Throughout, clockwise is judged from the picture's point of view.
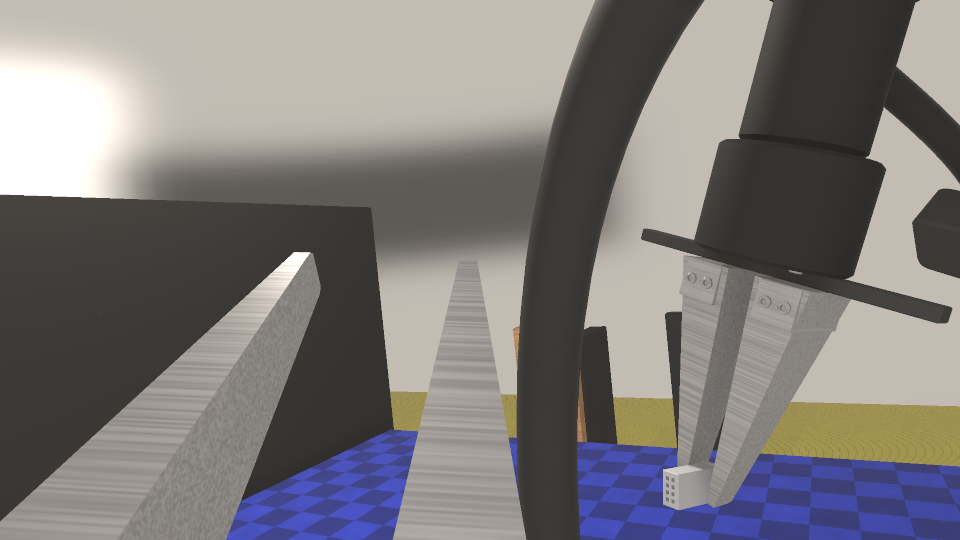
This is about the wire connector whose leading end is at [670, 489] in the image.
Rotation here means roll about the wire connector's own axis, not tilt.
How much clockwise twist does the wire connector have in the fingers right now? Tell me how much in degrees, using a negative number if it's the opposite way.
-17
